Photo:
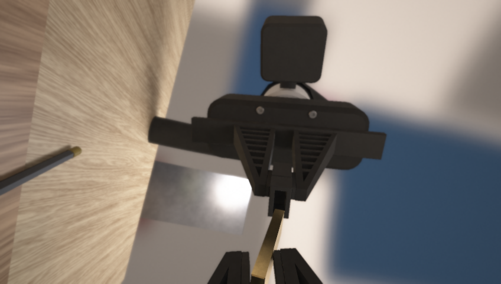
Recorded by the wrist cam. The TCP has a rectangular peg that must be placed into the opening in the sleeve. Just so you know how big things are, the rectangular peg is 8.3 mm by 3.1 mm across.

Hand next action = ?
Tilt the rectangular peg's tail end 7° to the right and 5° away from the viewer, pivoting on its leading end. Then slide it straight in.
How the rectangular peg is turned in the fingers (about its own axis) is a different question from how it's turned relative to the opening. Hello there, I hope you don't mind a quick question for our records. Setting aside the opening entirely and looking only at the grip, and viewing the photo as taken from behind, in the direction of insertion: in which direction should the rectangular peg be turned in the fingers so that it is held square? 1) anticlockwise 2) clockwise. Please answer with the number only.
1
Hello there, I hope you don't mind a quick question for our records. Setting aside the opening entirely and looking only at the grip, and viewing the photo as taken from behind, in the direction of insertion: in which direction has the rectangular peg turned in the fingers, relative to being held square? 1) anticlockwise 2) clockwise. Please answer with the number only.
2
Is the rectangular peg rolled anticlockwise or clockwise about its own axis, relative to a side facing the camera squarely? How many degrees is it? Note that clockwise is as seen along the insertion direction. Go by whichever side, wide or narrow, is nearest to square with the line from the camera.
anticlockwise, 8°
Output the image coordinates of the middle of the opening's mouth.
[279, 202]
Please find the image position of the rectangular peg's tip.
[278, 220]
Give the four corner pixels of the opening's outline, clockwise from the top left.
[274, 190], [286, 191], [284, 214], [272, 213]
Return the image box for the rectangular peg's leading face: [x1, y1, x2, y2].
[272, 208, 284, 233]
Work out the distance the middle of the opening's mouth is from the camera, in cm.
9.9 cm
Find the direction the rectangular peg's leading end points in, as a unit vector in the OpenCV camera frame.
[0.25, -0.22, 0.94]
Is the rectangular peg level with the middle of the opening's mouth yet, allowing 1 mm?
no
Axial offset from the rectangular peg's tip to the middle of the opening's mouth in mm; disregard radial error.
10.8 mm
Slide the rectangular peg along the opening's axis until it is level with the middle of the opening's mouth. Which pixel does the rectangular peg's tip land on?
[279, 203]
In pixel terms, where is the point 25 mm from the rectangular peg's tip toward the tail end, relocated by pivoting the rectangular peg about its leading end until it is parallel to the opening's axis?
[274, 281]
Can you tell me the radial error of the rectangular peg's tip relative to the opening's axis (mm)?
0.4 mm
